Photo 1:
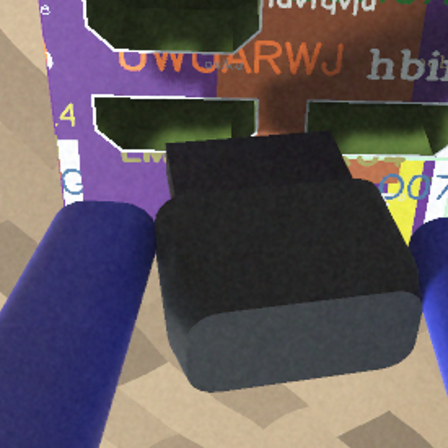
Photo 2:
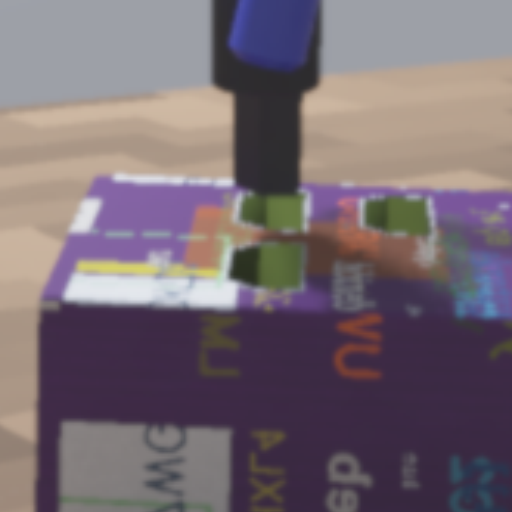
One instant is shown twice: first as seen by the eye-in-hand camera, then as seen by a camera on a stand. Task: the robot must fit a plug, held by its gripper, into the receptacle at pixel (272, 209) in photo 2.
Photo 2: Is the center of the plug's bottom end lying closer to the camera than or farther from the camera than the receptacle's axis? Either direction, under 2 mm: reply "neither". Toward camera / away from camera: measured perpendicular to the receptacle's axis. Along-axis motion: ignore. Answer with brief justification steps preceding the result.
Photo 2: leading end at (268, 163), receptacle at (272, 209)
Photo 1: leading end at (248, 161), receptacle at (176, 125)
Let g be the gap along the axis, d the offset away from photo 2's camera, and s the offset to the right in photo 2
s ≈ -0.7 mm
In photo 2 it looks 6.2 mm out along the axis: 0.98 g + 0.22 d = 6.2
In photo 1 it looks 10.8 mm across the axis (right is positive): -0.99 d - 0.14 s = 10.8
Solving: g = 8.8 mm, d = -10.8 mm
=> Closer

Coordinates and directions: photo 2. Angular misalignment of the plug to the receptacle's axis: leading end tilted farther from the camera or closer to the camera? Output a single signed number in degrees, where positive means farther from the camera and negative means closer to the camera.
10

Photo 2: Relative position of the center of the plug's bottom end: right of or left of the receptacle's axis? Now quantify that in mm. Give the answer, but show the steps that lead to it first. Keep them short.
Leading end at (268, 163), receptacle at (272, 209)
Gap along the axis ≈ 8.8 mm
Pushed straight in, it lands at (266, 227)
Its miss has a component of 4.8 px left
Scale that way ≈ 7.29 px/mm
Offset = 4.8 / 7.29 = 0.7 mm
=> 0.7 mm left

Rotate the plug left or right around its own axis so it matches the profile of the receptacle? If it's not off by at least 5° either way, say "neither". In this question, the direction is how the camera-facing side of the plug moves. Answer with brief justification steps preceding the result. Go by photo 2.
Across its leading end, its midline runs from (235, 162) to (301, 163)
Matched to the receptacle, that would run from (235, 162) to (301, 163)
So it's rolled about 0°
=> neither
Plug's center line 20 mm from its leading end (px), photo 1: (277, 252)
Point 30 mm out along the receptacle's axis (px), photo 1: (160, 254)
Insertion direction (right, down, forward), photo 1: [-0.04, -0.56, 0.82]
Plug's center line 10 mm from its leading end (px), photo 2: (268, 93)
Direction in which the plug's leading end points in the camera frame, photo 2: [0.02, 0.97, 0.26]
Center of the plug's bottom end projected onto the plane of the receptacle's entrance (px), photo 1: (247, 128)
